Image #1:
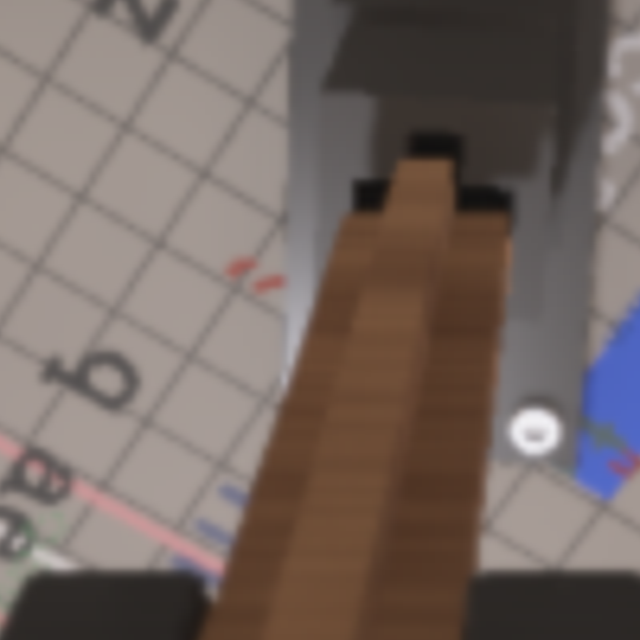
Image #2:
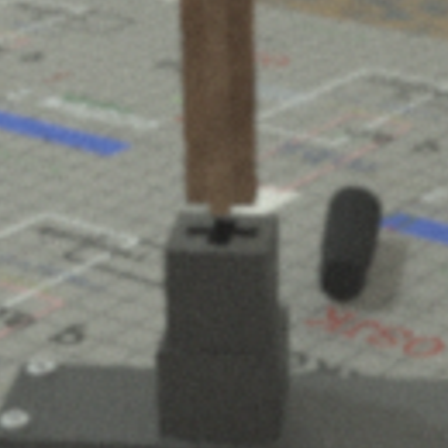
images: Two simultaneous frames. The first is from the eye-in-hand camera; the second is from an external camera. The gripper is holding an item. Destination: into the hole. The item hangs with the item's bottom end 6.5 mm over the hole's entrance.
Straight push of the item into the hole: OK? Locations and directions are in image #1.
No. Roll the item 4° clockwise, as seen from its rear end. Then push it straight in.
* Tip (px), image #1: (428,235)
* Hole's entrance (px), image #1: (432,209)
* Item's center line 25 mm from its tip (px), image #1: (400,363)
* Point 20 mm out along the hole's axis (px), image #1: (414,300)
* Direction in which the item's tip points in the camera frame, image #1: [0.01, -0.27, 0.96]
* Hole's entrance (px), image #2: (222,231)
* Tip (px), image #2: (221,203)
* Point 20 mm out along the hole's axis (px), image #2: (220,141)
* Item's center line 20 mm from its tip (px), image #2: (219,111)
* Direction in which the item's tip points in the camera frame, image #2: [0.01, 0.92, 0.39]
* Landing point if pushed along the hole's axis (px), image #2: (222,231)
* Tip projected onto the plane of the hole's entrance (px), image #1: (433,207)
